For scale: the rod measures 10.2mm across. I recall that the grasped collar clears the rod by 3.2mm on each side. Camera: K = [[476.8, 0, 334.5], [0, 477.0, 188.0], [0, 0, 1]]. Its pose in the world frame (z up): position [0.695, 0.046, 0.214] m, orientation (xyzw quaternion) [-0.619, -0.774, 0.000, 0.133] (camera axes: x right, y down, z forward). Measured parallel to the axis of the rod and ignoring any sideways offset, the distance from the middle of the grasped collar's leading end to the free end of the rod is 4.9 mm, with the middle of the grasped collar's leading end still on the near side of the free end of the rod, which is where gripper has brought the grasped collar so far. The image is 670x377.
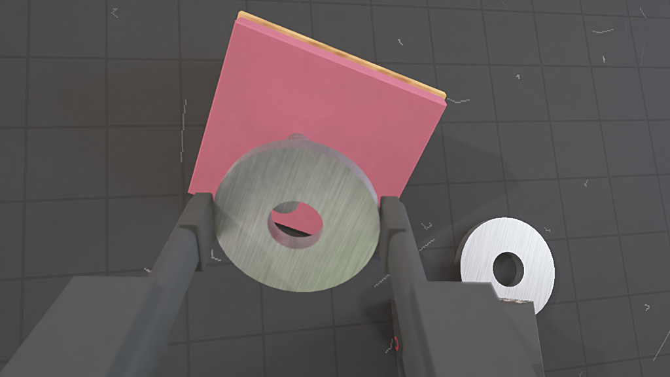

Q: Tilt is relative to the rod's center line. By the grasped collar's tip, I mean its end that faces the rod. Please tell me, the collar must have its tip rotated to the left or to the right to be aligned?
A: To the left.

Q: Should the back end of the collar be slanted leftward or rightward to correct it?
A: It should be slanted rightward.

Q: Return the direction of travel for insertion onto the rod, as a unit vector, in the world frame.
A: [-0.63, 0.07, -0.77]

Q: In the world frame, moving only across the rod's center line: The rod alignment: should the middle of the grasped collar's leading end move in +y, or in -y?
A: -y

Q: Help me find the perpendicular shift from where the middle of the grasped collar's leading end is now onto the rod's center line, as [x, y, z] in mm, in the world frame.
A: [-0.9, -5.6, 0.3]

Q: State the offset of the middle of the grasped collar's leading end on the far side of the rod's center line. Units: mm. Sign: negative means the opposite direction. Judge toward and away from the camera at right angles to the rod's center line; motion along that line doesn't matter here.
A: 1.2

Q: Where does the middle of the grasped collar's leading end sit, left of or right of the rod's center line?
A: right

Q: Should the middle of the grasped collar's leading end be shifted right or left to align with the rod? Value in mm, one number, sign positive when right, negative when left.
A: -5.5
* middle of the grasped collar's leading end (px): (298, 214)
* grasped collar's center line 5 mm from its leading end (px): (296, 223)
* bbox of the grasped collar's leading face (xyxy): [219, 139, 379, 279]
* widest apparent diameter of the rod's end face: 33 px
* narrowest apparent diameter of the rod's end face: 28 px
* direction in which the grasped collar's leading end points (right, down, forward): [0.07, -0.46, 0.88]
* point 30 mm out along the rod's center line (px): (268, 256)
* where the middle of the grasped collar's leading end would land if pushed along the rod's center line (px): (299, 206)
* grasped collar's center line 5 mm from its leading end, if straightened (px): (296, 223)
